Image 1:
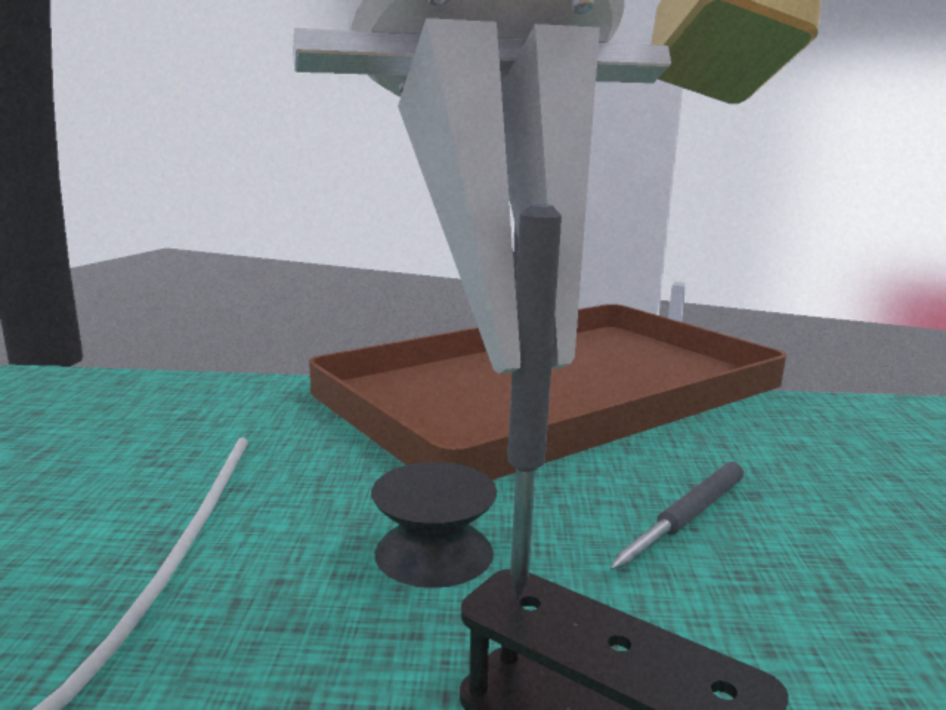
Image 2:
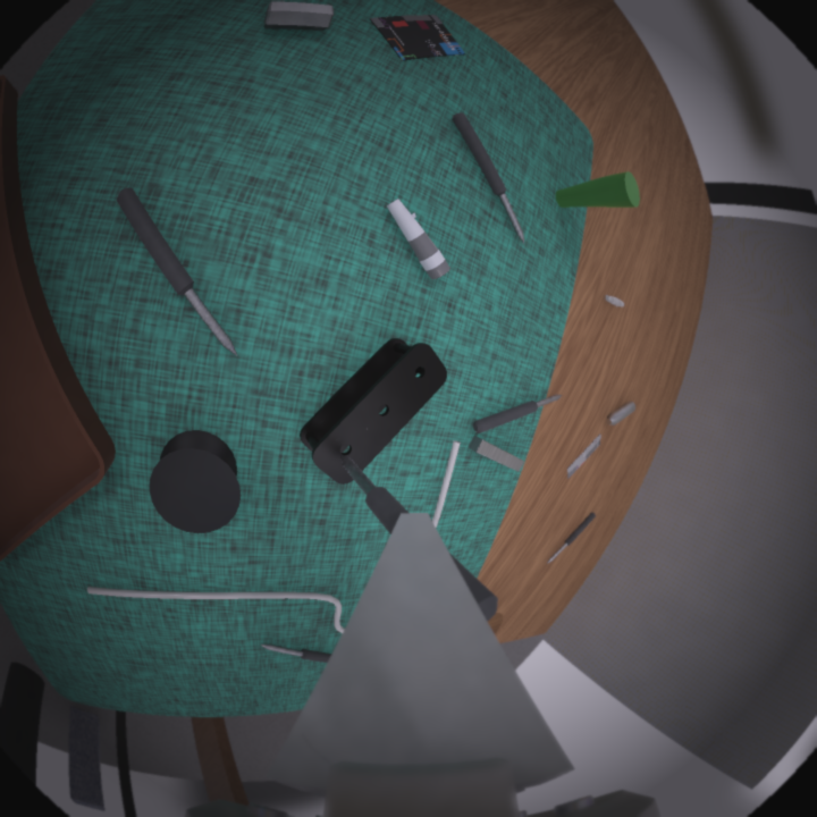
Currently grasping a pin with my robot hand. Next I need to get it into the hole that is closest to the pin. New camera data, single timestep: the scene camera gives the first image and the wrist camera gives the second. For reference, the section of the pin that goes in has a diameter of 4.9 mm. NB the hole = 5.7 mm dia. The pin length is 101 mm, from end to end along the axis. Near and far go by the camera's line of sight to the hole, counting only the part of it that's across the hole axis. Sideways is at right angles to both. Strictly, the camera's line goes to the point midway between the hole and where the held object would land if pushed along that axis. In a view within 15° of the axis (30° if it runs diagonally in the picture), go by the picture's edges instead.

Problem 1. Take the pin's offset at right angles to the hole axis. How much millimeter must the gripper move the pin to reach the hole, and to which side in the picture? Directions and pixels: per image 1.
3.1 mm to the right
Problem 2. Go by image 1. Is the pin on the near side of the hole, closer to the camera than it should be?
No
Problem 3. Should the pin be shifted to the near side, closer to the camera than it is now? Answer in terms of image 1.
Yes
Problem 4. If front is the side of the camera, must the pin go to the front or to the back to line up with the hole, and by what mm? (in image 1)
To the front, 1.4 mm.
